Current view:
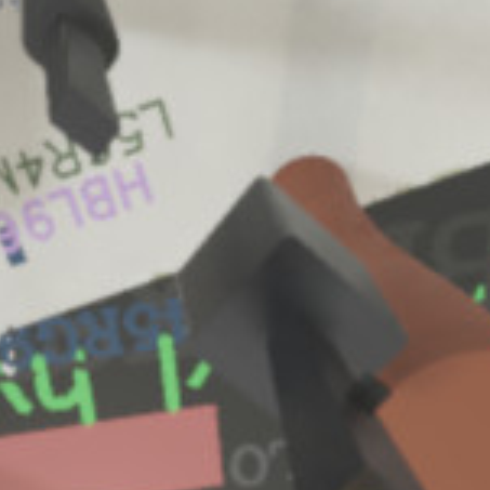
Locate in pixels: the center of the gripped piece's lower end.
[271, 273]
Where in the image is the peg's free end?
[85, 124]
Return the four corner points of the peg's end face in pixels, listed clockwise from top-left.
[71, 85], [123, 128], [97, 162], [46, 121]
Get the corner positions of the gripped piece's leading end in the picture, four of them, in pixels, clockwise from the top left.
[260, 170], [370, 269], [280, 365], [171, 278]
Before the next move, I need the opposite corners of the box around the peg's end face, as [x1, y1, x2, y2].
[46, 85, 123, 162]
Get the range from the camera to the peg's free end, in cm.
14.0 cm
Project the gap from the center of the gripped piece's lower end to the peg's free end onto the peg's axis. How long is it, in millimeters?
Hard to tell from nearly end-on: probably 0 to 9 mm. A look from the side would settle it.
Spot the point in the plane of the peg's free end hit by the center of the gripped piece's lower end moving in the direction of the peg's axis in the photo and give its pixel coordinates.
[267, 265]
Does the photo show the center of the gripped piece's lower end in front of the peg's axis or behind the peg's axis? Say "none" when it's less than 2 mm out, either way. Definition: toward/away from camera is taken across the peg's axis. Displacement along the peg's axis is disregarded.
behind
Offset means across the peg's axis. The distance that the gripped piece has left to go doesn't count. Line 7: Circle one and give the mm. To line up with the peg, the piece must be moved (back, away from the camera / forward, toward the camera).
Forward, toward the camera, 25 mm
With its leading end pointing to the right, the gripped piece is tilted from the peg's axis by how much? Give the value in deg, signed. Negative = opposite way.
1.3
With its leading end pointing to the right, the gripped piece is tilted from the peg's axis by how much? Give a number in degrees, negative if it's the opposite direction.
1.3
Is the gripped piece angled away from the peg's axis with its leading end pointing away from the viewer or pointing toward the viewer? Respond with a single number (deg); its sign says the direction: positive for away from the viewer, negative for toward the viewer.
1.7
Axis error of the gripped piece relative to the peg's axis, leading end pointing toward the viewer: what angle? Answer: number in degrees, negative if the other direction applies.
-1.7
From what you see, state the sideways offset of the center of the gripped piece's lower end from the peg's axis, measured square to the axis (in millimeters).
29 mm
